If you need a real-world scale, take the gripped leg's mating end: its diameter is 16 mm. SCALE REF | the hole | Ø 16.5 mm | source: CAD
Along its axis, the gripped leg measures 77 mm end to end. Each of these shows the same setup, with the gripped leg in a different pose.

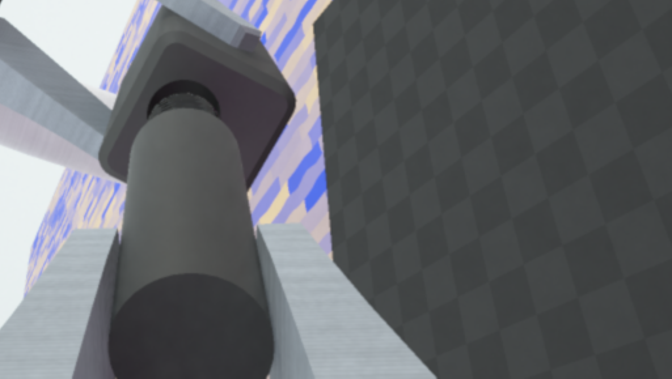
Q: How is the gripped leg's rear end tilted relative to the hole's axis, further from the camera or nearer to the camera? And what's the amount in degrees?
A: 0°

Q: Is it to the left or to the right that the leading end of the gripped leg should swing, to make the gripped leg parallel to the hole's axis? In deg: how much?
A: 0°
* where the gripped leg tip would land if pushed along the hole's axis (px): [183, 115]

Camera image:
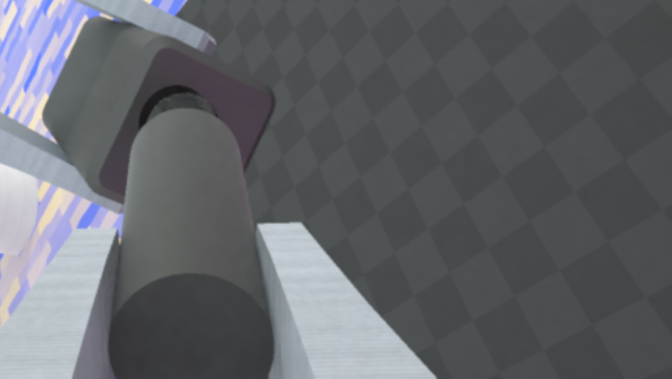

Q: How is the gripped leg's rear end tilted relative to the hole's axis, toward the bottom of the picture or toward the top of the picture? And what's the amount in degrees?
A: down, 4°

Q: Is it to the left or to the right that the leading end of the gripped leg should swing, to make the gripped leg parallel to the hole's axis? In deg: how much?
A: left, 19°
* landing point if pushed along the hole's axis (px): [175, 122]

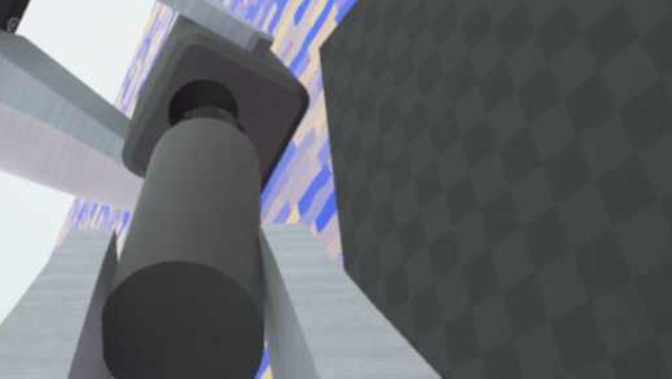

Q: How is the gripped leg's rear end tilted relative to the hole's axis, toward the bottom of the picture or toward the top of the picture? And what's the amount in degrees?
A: 0°

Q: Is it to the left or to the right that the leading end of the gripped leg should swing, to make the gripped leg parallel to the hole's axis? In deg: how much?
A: left, 4°
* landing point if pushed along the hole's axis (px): [205, 121]

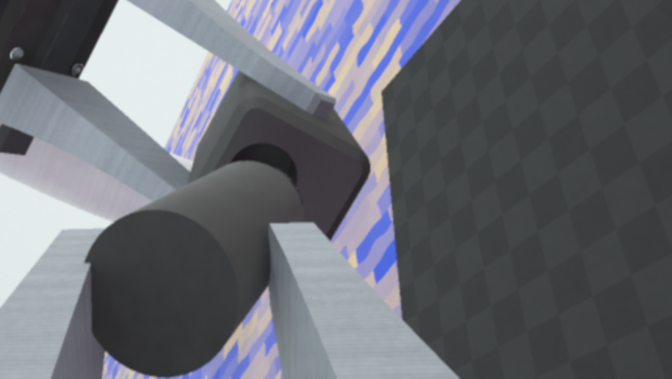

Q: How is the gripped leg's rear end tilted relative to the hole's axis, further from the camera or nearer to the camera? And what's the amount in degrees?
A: nearer, 12°

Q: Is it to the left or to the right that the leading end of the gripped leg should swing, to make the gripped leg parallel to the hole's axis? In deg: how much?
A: left, 9°
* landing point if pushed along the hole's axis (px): [261, 177]
